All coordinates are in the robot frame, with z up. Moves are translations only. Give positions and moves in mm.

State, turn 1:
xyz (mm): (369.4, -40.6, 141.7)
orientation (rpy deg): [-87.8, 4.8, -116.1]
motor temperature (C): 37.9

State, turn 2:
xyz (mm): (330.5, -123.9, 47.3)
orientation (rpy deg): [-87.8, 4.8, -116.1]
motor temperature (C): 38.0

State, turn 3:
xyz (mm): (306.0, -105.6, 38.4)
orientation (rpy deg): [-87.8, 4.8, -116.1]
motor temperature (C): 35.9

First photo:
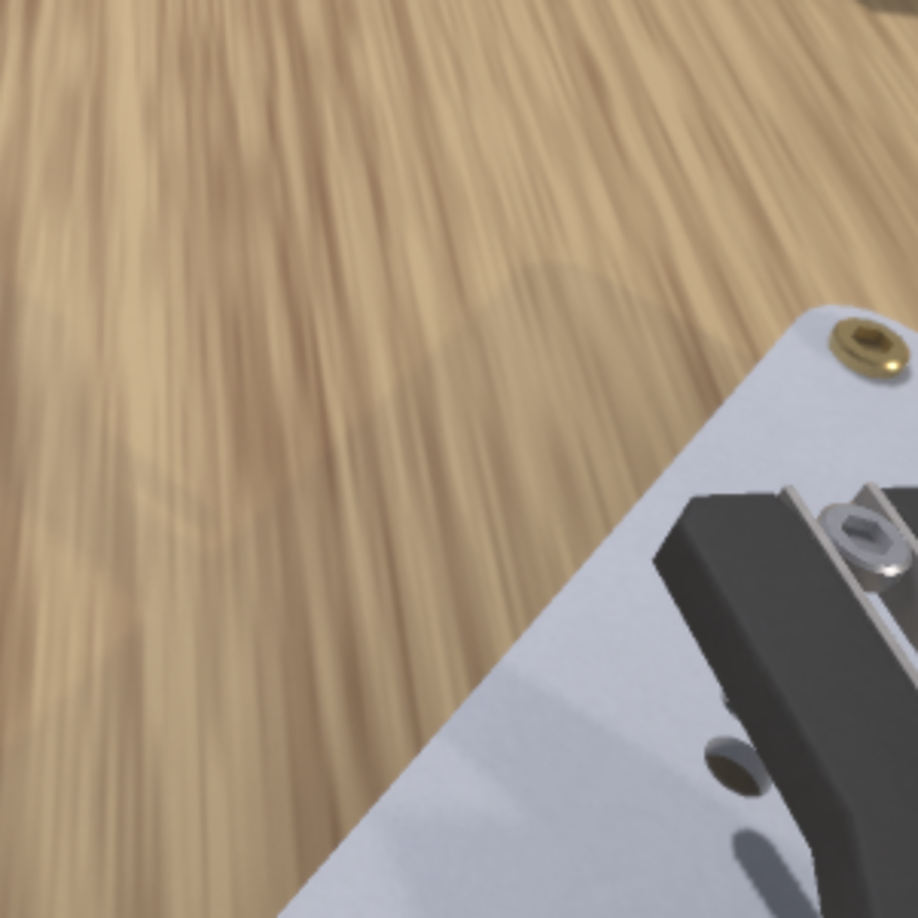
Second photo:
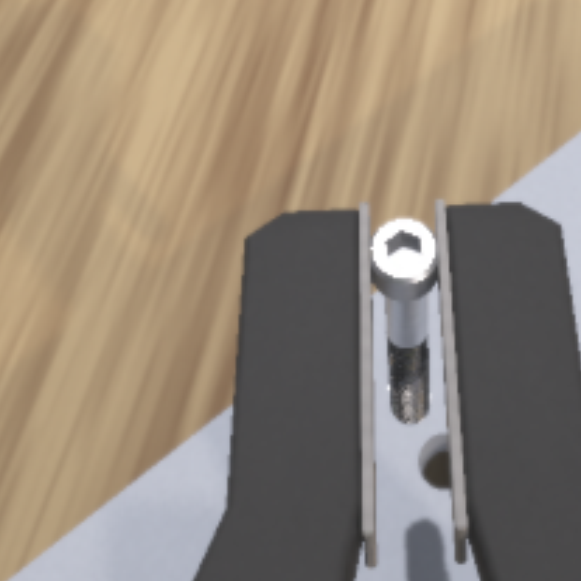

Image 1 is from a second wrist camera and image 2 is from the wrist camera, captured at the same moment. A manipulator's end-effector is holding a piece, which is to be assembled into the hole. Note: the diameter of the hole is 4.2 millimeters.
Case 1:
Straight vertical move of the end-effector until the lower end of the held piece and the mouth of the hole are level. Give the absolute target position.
(306.0, -105.6, 29.8)
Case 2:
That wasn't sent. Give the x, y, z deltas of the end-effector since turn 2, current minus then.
(-24.5, 18.3, -8.9)
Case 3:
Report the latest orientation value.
[-87.8, 4.8, -116.1]
